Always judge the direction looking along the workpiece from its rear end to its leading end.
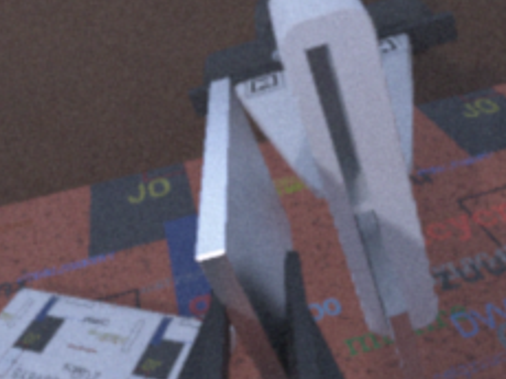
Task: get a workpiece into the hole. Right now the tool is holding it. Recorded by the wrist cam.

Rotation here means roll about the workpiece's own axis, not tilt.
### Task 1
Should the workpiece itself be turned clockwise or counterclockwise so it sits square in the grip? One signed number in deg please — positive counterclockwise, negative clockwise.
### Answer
-18
